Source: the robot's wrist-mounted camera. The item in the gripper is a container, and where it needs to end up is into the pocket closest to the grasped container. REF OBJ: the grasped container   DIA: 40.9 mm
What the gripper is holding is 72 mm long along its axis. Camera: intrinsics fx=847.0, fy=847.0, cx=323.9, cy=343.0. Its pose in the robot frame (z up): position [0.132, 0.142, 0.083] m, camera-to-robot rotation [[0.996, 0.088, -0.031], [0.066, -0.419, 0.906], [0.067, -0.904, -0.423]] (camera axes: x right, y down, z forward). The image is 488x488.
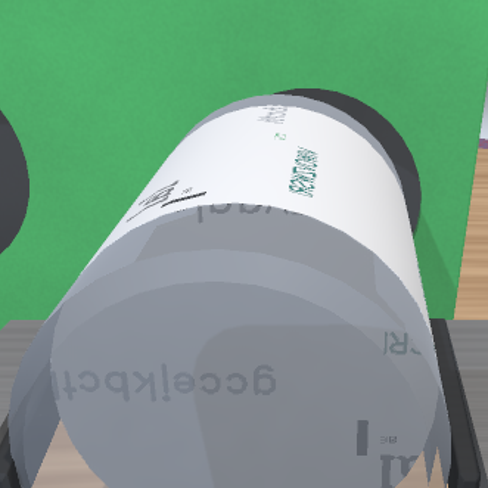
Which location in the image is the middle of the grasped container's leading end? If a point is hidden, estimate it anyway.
(282, 217)
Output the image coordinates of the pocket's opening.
(309, 202)
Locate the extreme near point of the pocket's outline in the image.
(347, 95)
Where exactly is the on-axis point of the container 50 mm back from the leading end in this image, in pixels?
(251, 356)
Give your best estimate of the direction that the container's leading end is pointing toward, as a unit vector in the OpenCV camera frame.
[0.03, -0.45, 0.89]
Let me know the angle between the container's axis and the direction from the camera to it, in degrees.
19 degrees
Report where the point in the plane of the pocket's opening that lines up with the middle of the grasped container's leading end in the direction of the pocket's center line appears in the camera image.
(295, 183)
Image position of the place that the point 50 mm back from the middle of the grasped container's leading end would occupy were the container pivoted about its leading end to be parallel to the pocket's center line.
(233, 343)
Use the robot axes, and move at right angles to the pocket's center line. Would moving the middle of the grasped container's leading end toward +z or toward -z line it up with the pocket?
-z
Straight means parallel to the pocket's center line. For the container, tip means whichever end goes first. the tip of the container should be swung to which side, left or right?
right
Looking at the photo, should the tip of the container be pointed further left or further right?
It should be pointed further right.
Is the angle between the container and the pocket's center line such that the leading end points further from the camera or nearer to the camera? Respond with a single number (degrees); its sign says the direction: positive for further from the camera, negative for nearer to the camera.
-1
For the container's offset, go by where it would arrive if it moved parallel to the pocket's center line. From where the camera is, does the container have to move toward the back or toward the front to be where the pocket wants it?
back
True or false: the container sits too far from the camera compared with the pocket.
False
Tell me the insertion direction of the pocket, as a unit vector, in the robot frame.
[0.00, 1.00, 0.00]
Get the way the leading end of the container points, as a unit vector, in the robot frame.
[-0.04, 1.00, 0.03]
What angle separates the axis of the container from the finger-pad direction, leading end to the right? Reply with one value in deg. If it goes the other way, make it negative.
1
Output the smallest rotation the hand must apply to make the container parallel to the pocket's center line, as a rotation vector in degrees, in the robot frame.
[-2, 0, -2]
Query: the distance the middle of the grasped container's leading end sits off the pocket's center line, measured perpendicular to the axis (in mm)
4.6 mm
